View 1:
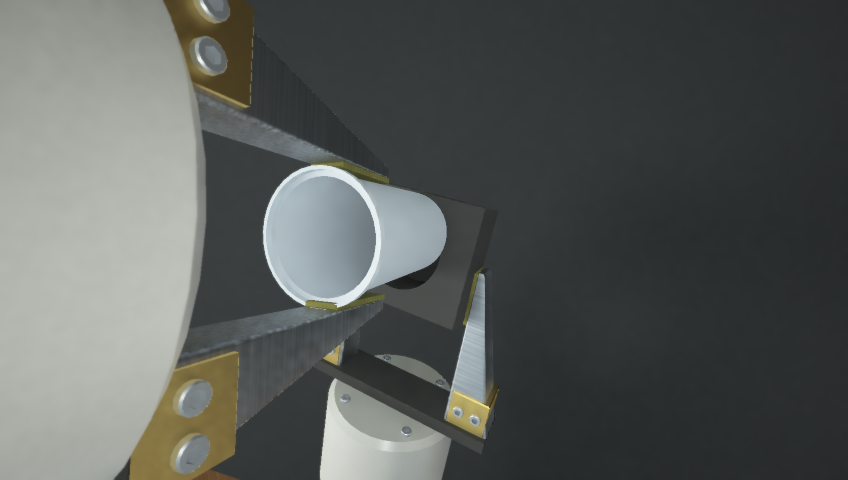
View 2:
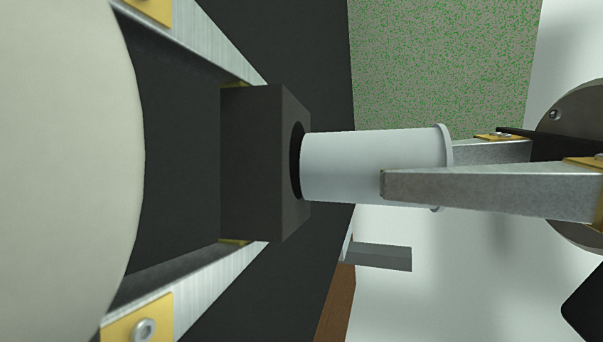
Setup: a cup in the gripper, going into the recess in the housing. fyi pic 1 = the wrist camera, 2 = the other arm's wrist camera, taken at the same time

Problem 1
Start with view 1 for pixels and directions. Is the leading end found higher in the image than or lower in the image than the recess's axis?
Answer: higher
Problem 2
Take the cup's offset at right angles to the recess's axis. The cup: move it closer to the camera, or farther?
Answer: Farther
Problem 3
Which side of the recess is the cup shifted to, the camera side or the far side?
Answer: The camera side, 5.4 mm.
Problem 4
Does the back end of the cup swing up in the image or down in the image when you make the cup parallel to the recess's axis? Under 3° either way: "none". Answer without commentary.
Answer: none
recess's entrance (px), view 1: (401, 248)
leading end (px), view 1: (409, 231)
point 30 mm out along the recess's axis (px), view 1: (360, 254)
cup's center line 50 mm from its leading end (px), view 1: (332, 237)
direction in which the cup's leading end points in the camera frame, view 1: [0.38, -0.05, 0.92]
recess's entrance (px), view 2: (299, 160)
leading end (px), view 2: (307, 166)
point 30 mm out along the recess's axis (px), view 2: (370, 160)
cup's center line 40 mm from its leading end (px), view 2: (397, 167)
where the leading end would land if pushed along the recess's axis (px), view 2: (303, 166)
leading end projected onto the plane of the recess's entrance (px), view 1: (411, 231)
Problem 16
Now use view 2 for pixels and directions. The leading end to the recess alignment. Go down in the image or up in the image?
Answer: up
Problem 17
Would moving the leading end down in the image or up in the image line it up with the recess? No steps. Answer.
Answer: up
